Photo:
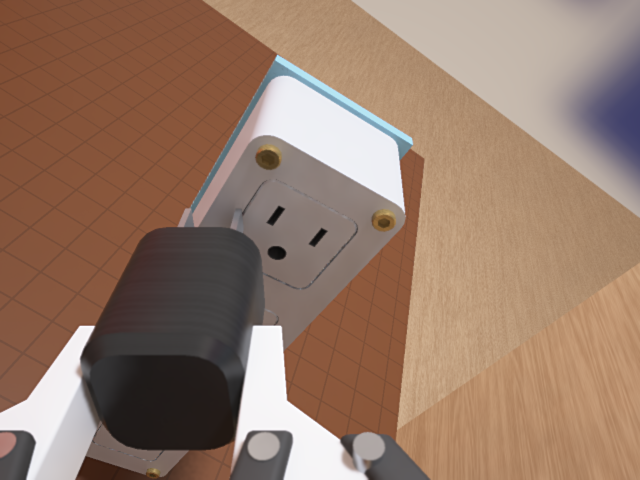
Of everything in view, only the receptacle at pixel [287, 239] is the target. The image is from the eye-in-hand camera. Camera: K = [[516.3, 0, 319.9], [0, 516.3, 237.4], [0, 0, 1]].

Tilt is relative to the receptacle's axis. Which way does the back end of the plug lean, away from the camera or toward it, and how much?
Toward the camera, 7 degrees.
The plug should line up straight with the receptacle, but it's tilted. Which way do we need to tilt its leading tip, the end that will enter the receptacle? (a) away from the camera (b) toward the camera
b
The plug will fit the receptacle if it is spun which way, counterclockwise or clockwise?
clockwise
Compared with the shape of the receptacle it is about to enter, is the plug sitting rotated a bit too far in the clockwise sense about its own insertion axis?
No
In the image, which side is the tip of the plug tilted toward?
Left
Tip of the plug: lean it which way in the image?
Right
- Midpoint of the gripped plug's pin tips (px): (217, 234)
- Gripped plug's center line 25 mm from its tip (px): (198, 296)
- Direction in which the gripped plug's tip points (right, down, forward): [0.00, -0.55, 0.83]
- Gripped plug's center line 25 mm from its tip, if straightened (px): (193, 305)
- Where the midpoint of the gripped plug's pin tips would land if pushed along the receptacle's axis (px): (218, 231)
